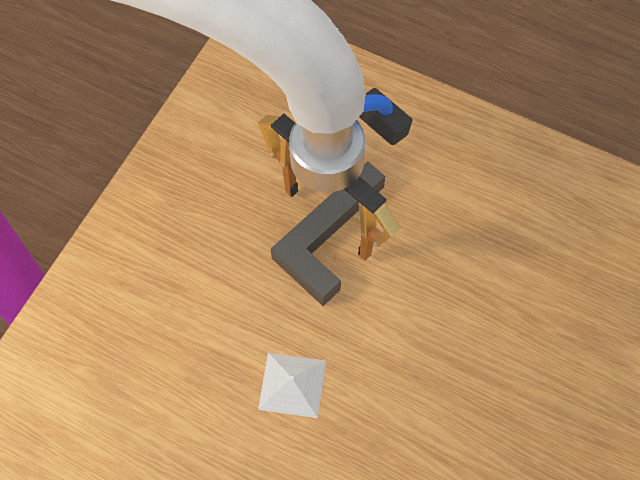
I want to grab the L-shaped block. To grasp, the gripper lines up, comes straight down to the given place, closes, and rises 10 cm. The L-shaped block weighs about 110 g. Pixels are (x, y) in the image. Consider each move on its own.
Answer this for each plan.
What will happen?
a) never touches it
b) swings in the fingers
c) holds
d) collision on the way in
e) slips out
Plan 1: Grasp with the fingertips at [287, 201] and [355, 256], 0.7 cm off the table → c
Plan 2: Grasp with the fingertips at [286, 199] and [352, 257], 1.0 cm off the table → c
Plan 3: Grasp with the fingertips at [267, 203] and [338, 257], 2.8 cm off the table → a
